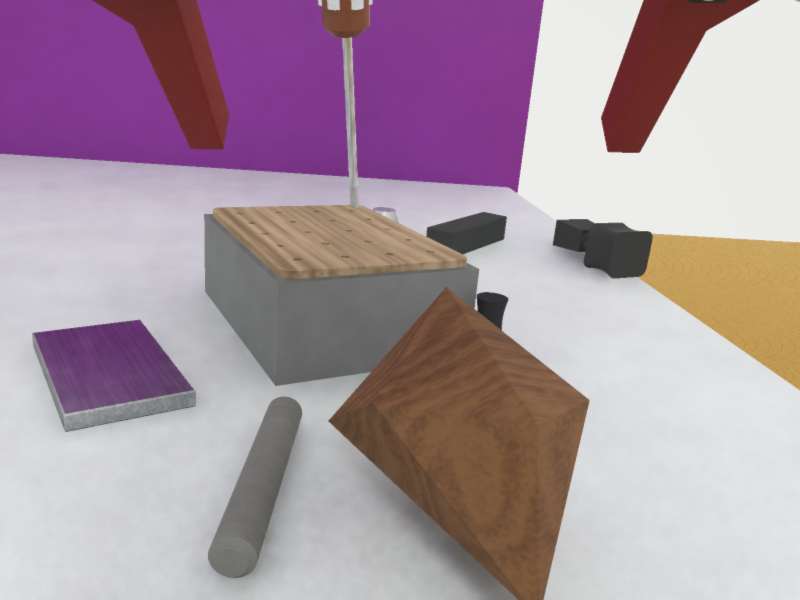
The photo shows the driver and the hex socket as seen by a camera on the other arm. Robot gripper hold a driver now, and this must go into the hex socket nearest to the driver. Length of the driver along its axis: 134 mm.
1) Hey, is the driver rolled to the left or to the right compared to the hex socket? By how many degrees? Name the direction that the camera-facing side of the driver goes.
Unclear from this view: somewhere between 16° left and 41° right. A closer look or another angle would help.

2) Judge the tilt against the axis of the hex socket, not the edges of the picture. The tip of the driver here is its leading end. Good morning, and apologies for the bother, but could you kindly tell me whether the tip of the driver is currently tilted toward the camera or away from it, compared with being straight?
Away

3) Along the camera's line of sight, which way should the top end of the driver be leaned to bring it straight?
Away from the camera

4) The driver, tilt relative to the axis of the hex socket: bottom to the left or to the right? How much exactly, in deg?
5° right

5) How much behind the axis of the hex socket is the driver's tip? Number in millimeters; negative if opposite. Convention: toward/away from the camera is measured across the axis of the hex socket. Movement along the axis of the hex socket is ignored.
-0.4

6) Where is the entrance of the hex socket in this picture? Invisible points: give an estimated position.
(344, 256)

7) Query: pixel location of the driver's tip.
(354, 206)

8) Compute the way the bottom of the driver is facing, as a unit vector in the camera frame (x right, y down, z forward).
[0.00, 0.80, 0.60]

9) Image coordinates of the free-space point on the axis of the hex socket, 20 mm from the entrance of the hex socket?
(347, 210)

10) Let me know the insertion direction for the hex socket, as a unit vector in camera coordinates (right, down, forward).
[-0.08, 0.94, 0.32]

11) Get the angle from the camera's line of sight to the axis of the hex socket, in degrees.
75

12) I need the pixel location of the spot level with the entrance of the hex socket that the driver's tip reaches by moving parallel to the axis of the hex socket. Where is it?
(351, 257)
